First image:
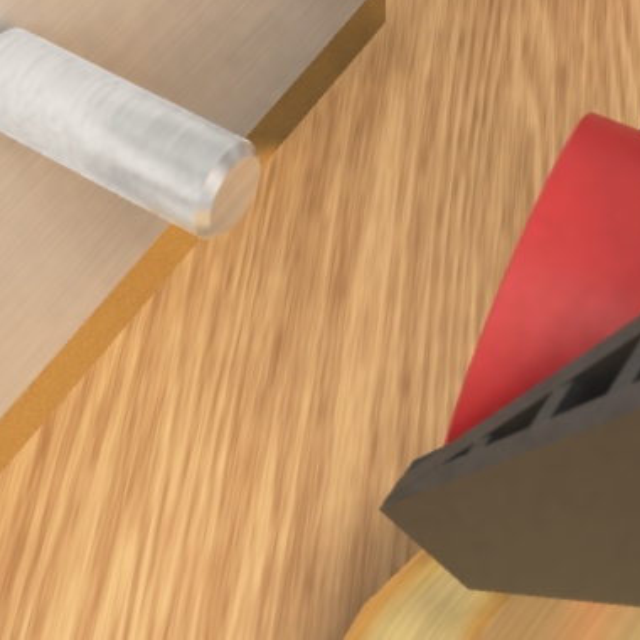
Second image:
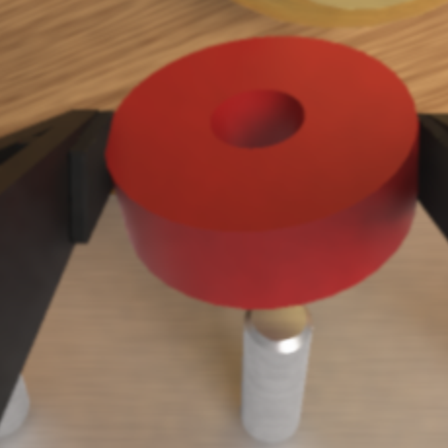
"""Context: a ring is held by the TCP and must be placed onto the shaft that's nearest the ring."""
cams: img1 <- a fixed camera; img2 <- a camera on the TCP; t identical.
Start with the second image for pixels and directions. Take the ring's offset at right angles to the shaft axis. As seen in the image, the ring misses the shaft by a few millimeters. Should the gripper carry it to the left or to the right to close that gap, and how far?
To the right, 3.5 mm
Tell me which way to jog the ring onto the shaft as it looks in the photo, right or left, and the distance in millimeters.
Right, 3.5 millimeters
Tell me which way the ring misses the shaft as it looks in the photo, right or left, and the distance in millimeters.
Left, 3.5 millimeters
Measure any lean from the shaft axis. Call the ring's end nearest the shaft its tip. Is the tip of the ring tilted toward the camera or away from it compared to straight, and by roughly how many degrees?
Toward the camera, 5°
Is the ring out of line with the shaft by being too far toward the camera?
Yes
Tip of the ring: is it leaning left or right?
Right.
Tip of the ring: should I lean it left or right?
Left.
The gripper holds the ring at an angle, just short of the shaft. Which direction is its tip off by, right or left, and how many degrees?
Right, 9 degrees
